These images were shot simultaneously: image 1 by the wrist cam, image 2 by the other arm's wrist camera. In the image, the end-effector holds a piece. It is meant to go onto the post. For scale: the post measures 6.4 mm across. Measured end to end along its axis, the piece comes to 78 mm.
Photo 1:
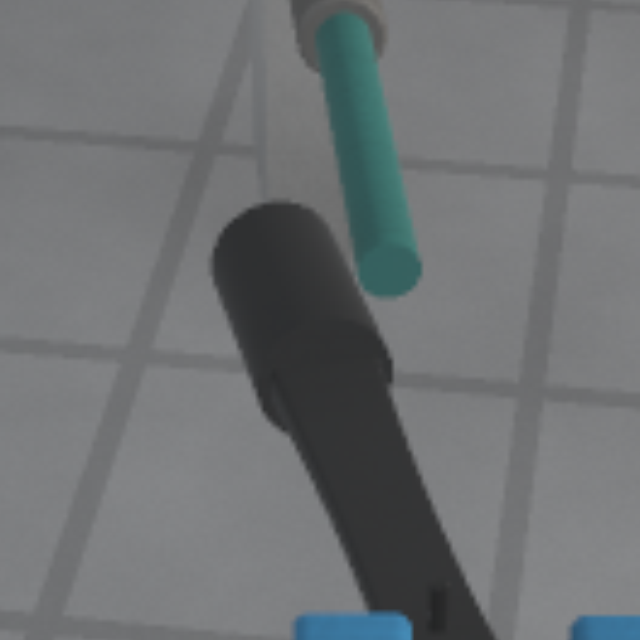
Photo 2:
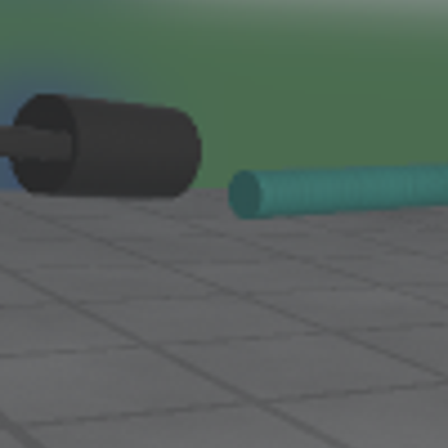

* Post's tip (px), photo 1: (389, 271)
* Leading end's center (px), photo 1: (273, 259)
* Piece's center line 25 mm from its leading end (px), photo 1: (332, 398)
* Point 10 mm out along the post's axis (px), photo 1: (401, 331)
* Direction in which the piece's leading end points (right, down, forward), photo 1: [-0.23, -0.66, 0.72]
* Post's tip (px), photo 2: (244, 195)
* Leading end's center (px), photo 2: (168, 153)
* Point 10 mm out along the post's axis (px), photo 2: (184, 198)
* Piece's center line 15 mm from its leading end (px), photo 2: (85, 147)
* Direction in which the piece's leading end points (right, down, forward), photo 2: [0.62, 0.06, 0.78]
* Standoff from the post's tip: 0.003 m
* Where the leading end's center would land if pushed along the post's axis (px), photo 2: (187, 153)
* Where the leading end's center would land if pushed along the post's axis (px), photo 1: (270, 239)
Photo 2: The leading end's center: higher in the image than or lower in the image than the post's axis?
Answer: Higher
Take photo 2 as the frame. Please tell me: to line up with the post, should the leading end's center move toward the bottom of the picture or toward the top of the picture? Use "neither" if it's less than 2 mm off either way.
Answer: Down
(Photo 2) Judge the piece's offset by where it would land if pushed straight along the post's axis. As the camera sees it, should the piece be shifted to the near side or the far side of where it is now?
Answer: the near side
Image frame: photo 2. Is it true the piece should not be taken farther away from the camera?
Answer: Yes
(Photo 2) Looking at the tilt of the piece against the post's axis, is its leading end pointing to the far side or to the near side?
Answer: Far side
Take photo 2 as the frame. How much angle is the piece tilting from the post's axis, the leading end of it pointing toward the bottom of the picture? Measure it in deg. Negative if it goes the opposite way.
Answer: +4
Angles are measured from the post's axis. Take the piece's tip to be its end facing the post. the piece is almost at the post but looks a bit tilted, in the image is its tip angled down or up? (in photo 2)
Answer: its tip is angled down.
